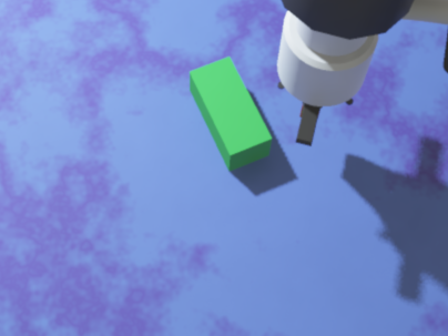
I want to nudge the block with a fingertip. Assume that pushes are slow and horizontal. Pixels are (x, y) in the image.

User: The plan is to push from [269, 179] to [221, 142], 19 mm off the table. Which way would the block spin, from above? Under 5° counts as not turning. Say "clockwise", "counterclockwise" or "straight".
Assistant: clockwise

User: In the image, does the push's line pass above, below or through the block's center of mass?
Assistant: Below it

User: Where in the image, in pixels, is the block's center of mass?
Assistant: [229, 113]

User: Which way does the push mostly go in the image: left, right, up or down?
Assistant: left
